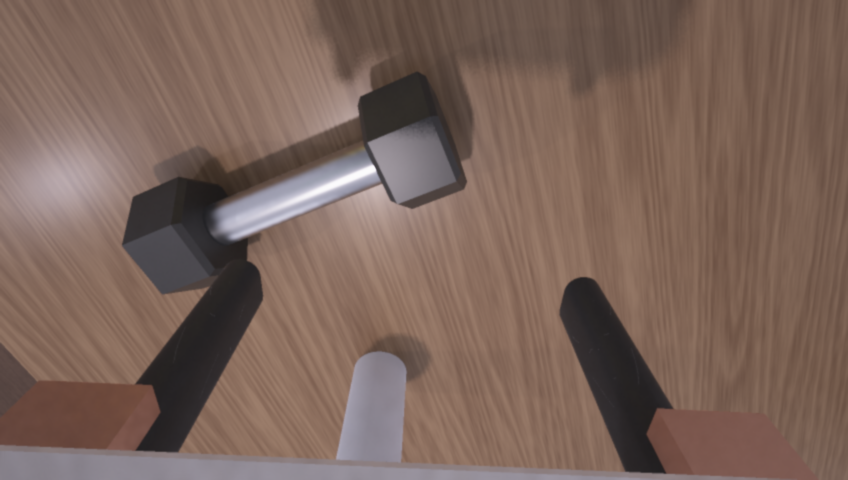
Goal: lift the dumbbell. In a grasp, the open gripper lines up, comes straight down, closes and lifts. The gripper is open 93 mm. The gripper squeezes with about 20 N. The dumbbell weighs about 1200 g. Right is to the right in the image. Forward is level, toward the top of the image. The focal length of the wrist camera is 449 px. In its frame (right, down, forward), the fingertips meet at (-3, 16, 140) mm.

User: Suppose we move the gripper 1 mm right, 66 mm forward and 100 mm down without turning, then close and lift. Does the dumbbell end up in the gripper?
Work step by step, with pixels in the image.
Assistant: Open fingertips: (313, 31) and (524, 44)
Their height above the table: 34 mm
Way in: clear.
Between the pads: nothing. They close 9 mm to the side of it.
Answer: No

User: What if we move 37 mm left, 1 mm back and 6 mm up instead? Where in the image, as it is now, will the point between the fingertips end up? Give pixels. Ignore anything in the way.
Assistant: (290, 304)

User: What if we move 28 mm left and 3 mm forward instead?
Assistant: (323, 282)
